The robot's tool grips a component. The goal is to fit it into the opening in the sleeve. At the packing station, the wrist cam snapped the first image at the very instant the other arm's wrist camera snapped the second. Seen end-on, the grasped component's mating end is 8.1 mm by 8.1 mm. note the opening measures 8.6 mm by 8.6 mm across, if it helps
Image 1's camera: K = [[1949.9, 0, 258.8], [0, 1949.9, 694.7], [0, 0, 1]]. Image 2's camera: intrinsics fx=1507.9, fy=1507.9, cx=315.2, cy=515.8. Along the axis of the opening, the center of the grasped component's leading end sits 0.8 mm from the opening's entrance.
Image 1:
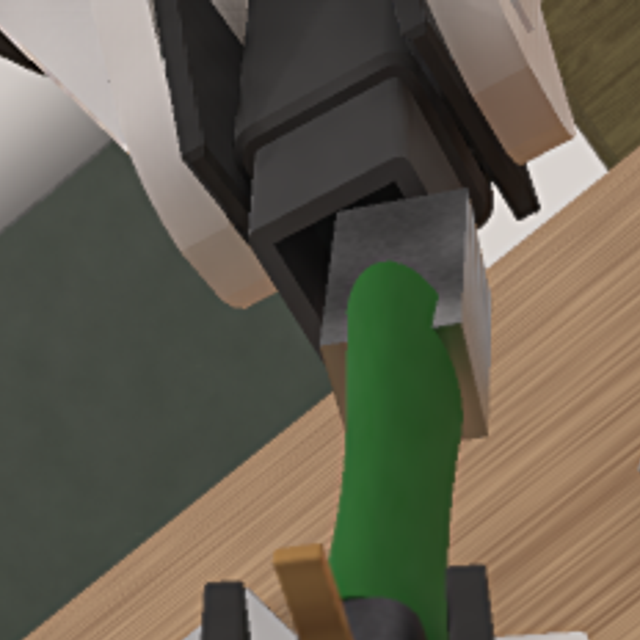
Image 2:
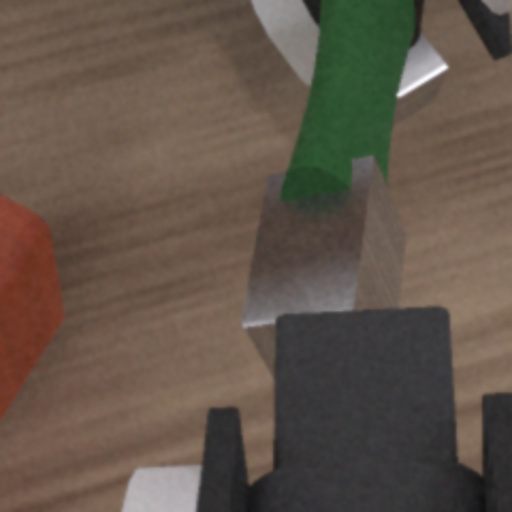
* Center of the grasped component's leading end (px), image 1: (415, 253)
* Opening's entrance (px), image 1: (366, 268)
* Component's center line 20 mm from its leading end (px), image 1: (400, 454)
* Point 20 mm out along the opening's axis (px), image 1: (369, 436)
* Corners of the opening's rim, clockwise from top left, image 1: (272, 244), (395, 180), (458, 291), (339, 350)
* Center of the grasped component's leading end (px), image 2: (316, 355)
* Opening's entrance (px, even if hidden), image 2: (365, 361)
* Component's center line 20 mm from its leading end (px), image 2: (346, 151)
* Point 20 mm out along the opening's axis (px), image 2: (360, 142)
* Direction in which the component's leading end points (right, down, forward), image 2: [-0.11, 0.83, -0.54]
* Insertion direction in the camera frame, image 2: [0.00, 0.87, -0.50]
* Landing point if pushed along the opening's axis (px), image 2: (316, 365)
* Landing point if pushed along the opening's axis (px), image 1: (415, 246)
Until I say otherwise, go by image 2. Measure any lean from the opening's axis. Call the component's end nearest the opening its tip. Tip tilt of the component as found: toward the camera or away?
As found, the tip is tilted 3° toward the camera.
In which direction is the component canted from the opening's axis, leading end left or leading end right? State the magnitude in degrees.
7° left
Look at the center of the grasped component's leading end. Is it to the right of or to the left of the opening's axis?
Left
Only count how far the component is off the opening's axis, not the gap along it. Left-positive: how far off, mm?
3.4 mm
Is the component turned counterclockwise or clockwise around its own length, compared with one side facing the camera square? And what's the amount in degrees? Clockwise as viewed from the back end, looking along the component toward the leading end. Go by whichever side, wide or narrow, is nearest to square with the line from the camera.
25° clockwise
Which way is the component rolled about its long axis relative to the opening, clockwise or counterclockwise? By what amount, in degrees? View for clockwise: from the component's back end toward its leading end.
15° clockwise
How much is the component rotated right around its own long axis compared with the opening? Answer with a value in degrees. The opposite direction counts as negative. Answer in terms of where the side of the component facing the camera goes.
-15
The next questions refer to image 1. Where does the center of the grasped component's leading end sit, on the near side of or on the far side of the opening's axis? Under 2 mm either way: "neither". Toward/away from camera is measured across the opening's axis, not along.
neither
